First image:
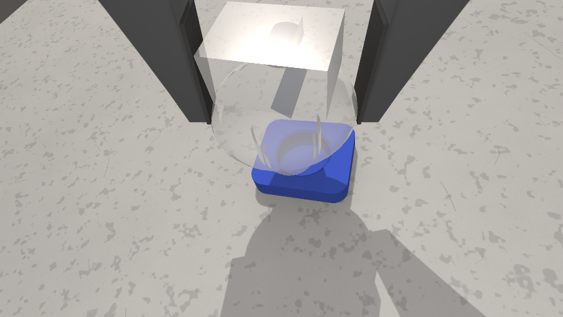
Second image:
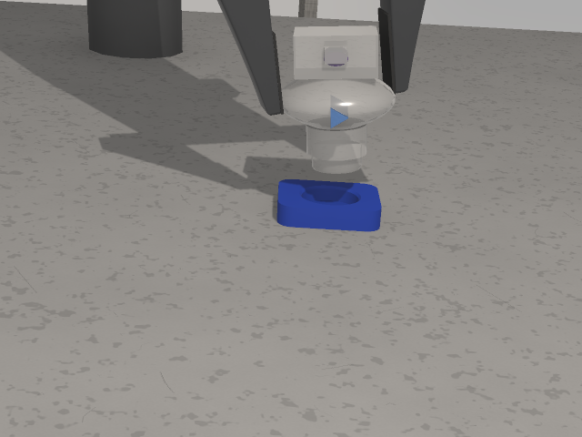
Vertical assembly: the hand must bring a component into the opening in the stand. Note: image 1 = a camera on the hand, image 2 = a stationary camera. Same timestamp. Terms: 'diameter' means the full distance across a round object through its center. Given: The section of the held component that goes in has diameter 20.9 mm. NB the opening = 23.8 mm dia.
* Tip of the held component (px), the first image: (290,154)
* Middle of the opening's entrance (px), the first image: (302,151)
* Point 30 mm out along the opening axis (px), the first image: (292,104)
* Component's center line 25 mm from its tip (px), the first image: (284,114)
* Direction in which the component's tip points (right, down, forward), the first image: [0.10, 0.54, 0.84]
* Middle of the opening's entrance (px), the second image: (330,195)
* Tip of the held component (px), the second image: (336,167)
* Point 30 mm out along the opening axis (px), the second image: (335,125)
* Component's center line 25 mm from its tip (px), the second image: (336,108)
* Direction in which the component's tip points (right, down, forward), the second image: [0.02, 0.95, 0.31]
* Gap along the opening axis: 10 mm
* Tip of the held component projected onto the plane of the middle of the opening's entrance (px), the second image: (335,189)
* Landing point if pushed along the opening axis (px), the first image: (293,166)

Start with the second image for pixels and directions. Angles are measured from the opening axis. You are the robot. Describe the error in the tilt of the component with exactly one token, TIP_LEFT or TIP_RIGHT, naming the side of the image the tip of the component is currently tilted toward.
TIP_RIGHT

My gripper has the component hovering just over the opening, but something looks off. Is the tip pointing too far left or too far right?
Too far right.

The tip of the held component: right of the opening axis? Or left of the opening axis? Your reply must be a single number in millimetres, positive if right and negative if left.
2

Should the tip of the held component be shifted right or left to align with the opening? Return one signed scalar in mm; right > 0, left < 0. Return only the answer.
-2

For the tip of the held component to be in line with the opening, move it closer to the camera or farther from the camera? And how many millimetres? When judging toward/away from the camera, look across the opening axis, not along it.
9 mm closer

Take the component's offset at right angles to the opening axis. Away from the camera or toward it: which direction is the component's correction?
Toward the camera.

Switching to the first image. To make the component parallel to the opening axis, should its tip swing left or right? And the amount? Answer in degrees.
4° right

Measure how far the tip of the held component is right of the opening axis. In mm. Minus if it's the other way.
-5

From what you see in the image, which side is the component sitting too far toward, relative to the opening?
The left
